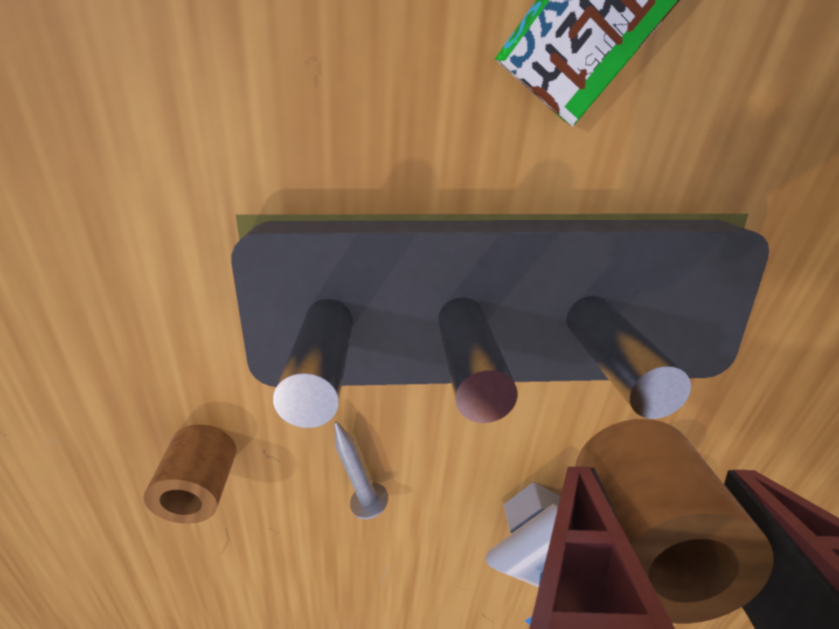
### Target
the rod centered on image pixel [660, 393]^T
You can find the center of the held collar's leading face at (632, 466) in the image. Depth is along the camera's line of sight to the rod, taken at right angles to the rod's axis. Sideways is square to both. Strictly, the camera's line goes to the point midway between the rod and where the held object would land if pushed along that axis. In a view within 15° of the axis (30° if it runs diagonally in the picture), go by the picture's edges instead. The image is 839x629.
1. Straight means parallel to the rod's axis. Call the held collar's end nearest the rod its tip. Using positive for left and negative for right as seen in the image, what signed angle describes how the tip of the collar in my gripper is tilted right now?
-2°
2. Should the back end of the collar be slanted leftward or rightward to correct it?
It should be slanted rightward.
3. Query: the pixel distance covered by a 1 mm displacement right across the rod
6.4
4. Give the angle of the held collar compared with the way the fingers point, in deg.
0
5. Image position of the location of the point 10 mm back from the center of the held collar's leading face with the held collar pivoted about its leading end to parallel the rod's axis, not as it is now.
(665, 516)
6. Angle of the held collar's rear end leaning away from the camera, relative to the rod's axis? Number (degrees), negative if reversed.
-5
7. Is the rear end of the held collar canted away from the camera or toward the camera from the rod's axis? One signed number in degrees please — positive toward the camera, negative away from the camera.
+5
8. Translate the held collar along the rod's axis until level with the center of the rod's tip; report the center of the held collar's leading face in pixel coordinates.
(616, 441)
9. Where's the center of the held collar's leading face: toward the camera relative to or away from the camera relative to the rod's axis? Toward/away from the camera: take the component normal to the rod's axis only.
Away
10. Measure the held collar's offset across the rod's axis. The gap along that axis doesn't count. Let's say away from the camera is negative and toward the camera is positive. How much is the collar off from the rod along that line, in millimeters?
-4 mm
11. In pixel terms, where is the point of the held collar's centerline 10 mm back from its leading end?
(660, 514)
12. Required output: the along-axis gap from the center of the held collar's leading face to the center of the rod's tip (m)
0.006
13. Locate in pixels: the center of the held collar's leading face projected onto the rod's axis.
(680, 415)
